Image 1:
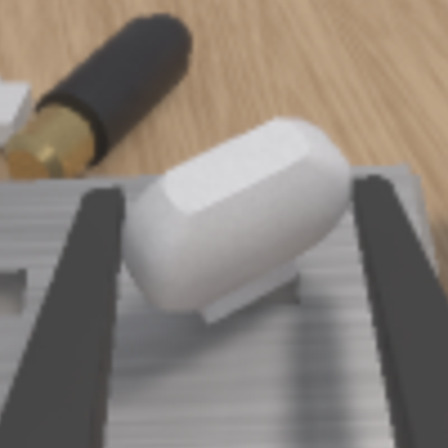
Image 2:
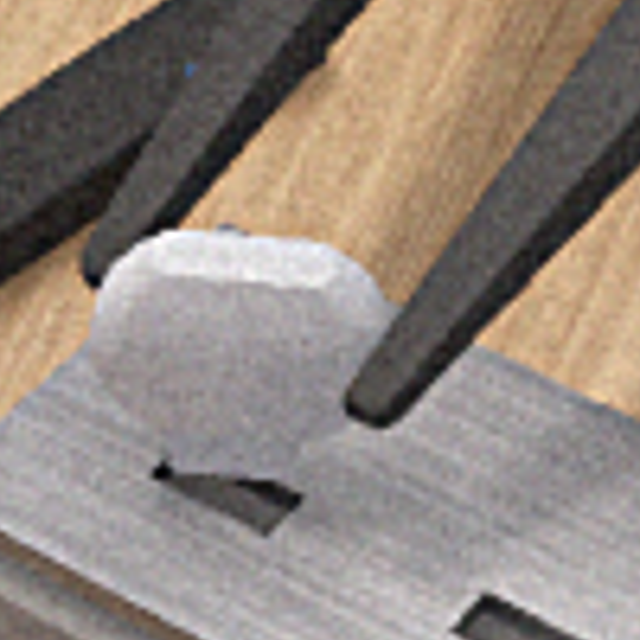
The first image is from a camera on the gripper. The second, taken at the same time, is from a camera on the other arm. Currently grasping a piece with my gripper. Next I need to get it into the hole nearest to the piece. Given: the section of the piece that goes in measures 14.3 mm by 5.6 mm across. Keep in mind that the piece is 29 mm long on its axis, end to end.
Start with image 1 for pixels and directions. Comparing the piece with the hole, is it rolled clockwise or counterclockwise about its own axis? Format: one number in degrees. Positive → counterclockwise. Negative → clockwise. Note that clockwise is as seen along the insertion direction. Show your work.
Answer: Across its tip, its midline runs from (200, 309) to (282, 264)
Matched to the hole, that would run from (193, 288) to (289, 284)
So it's rolled about 29° counterclockwise
Answer: 29
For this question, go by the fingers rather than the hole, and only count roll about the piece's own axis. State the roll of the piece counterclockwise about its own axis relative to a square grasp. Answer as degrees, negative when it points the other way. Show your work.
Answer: Across its tip, its midline runs from (200, 309) to (282, 264)
Square in the fingers, that would run from (193, 288) to (289, 284)
So it's rolled about 29° counterclockwise
Answer: 29
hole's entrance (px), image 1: (241, 283)
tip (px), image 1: (241, 286)
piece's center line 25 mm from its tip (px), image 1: (237, 183)
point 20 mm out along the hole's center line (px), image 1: (238, 203)
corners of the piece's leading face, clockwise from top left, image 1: (190, 294), (272, 251), (292, 279), (209, 324)
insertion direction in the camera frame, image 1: [0.03, 0.70, 0.71]
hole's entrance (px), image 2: (226, 486)
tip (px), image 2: (238, 459)
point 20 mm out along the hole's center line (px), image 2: (229, 351)
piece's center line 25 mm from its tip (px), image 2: (243, 287)
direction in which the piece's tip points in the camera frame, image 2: [-0.16, 0.60, 0.78]
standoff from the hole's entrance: 2.5 mm
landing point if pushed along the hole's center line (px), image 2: (237, 475)
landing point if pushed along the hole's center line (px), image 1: (242, 295)
